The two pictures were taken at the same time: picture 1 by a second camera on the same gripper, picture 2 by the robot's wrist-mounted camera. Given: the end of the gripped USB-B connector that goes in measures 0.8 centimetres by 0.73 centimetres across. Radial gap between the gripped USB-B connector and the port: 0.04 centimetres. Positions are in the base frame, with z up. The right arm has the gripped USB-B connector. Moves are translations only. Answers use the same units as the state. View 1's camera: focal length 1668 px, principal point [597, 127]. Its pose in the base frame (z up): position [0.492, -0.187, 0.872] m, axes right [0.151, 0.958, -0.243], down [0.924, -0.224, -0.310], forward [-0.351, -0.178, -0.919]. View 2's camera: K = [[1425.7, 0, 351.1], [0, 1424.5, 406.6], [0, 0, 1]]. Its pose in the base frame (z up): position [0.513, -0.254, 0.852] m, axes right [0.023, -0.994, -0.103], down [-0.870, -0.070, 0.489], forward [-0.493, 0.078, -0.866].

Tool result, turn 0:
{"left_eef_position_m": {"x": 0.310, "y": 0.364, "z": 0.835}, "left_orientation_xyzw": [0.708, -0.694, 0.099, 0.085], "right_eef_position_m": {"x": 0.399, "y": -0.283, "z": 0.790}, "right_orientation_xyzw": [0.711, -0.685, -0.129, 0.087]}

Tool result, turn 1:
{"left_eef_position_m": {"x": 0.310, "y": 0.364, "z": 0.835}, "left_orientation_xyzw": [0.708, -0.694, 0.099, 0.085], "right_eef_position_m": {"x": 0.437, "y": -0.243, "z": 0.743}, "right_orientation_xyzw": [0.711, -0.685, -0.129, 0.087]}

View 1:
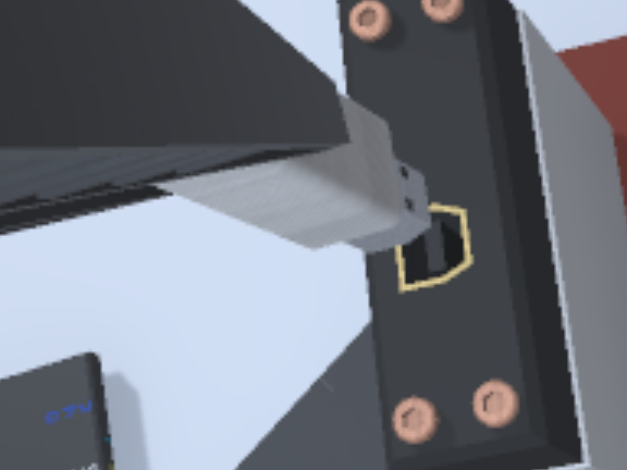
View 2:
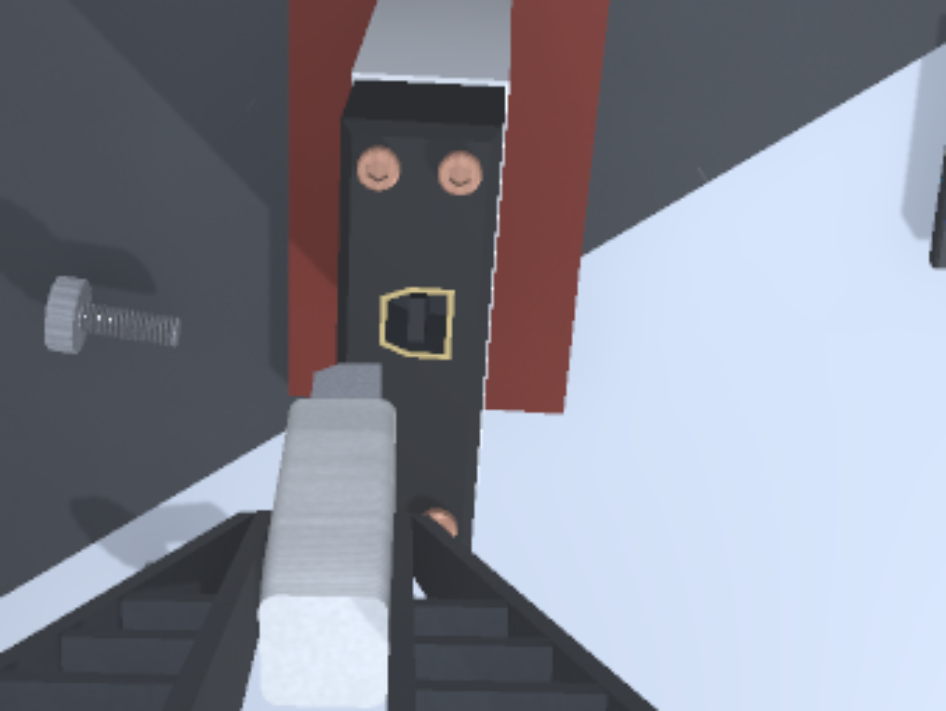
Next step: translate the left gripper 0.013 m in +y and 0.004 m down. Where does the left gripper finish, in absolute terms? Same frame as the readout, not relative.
{"x": 0.310, "y": 0.377, "z": 0.831}

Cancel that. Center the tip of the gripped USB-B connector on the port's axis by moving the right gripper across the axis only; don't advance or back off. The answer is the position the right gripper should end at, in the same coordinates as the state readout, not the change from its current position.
{"x": 0.432, "y": -0.249, "z": 0.743}

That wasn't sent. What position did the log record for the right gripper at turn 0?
{"x": 0.399, "y": -0.283, "z": 0.790}

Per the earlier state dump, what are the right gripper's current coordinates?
{"x": 0.437, "y": -0.243, "z": 0.743}
